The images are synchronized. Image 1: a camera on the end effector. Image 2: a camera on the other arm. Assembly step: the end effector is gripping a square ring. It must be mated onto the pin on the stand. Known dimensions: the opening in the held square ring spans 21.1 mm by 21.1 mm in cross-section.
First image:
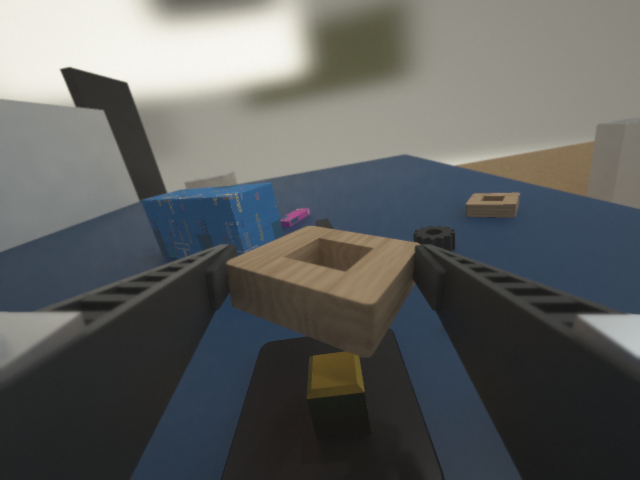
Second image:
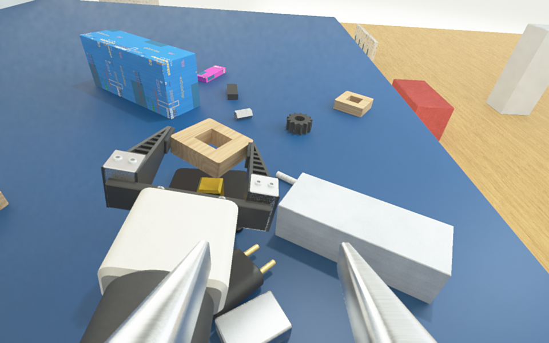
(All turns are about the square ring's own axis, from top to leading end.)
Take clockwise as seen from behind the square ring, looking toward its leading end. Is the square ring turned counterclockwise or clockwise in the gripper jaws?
Clockwise
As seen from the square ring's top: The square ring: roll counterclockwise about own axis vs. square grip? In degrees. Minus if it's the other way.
-30
